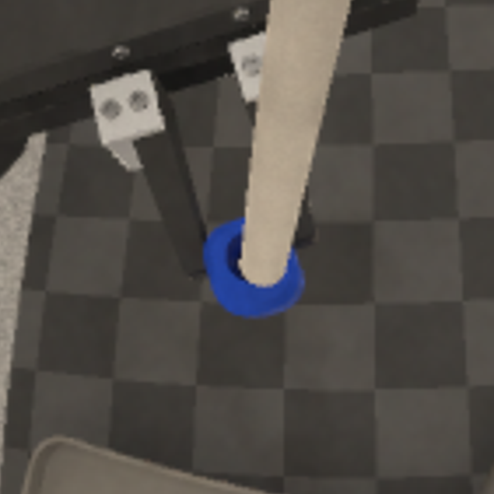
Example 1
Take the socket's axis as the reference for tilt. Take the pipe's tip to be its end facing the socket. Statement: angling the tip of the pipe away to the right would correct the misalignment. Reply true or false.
true
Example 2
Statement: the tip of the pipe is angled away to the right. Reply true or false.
false
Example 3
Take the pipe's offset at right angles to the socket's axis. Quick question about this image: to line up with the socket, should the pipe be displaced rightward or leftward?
It should be displaced leftward.
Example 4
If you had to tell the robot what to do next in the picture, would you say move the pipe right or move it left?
I'd say move it left.
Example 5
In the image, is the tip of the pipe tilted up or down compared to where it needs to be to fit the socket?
down
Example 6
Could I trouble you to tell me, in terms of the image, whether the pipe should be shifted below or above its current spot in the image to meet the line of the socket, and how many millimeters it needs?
Above, 2.8 mm
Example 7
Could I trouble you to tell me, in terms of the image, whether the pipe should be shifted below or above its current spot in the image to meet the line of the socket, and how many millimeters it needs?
Above, 2.8 mm
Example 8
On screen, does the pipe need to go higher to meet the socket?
Yes
